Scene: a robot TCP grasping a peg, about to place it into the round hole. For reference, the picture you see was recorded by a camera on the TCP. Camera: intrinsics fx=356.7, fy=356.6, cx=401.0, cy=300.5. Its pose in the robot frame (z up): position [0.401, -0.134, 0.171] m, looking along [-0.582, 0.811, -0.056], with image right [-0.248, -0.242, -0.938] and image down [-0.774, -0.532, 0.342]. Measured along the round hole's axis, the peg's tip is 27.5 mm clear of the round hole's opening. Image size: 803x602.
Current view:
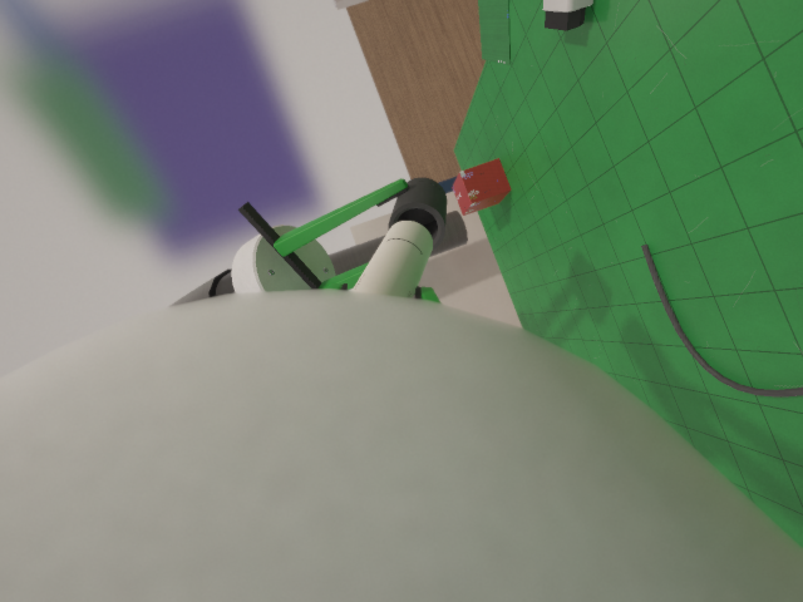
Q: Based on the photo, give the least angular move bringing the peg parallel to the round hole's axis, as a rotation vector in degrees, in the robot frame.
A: [9, 0, 0]
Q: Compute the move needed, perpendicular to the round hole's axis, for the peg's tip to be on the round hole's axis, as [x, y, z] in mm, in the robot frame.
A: [-7.3, 0.3, 0.8]
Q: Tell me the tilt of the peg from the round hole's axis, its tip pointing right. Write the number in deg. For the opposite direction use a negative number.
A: 8
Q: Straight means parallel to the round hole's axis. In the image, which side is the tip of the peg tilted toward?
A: Right
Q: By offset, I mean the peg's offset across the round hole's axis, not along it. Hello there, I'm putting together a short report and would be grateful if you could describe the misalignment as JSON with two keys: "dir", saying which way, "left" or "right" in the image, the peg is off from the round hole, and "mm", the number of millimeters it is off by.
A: {"dir": "left", "mm": 2}
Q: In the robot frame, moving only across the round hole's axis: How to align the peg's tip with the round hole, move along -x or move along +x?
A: -x
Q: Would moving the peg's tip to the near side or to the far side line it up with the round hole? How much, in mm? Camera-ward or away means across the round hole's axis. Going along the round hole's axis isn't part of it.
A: 7 mm to the far side
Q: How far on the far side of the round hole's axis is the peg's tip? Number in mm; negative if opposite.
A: -7
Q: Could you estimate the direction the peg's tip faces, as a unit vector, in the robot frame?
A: [0.00, 0.86, -0.51]
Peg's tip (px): x=409, y=242
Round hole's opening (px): x=416, y=229
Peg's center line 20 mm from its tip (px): x=398, y=264
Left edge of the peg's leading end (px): x=387, y=235
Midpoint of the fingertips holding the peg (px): x=381, y=290
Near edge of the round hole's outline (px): x=420, y=210
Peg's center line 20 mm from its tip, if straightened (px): x=405, y=263
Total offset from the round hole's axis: 7 mm
